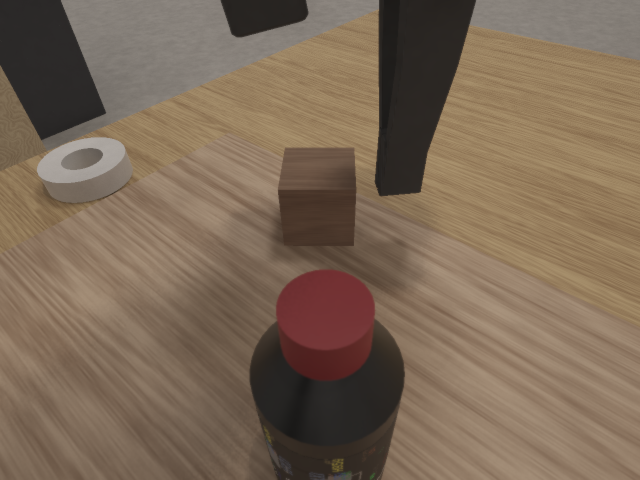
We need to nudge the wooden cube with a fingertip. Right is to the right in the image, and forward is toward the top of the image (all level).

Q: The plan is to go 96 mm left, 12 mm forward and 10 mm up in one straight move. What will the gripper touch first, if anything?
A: The wooden cube
